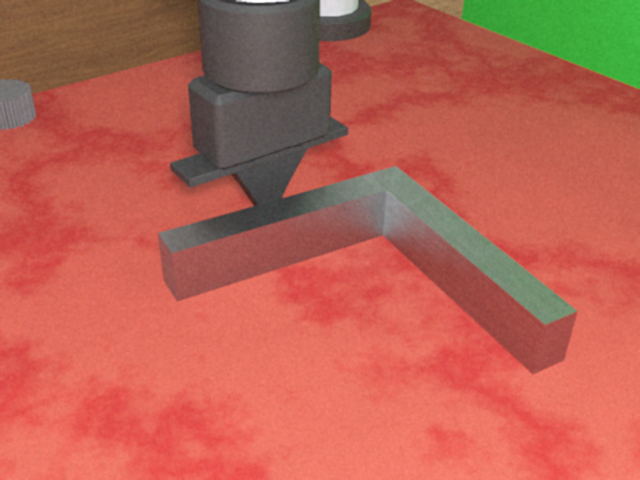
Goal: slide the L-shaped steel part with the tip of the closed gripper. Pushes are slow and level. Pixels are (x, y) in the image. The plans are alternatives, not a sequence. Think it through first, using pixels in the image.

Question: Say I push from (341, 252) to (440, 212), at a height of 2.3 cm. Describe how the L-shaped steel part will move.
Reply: Center of mass: (372, 247)
Looking along the push, its line passes 0.1 cm right of the center of mass.
That leaves almost no lever to turn it.
Answer: It slides along with almost no turn.

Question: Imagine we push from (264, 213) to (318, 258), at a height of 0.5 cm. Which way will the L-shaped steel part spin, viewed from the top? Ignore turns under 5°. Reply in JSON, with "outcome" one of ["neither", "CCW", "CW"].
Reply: Center of mass: (372, 247)
Looking along the push, its line passes 2.3 cm right of the center of mass.
Pushing on the right turns it counterclockwise.
Answer: {"outcome": "CCW"}

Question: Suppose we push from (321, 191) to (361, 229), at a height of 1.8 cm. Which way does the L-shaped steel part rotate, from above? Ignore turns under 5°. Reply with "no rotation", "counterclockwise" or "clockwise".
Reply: Center of mass: (372, 247)
Looking along the push, its line passes 0.3 cm left of the center of mass.
That leaves almost no lever to turn it.
Answer: no rotation
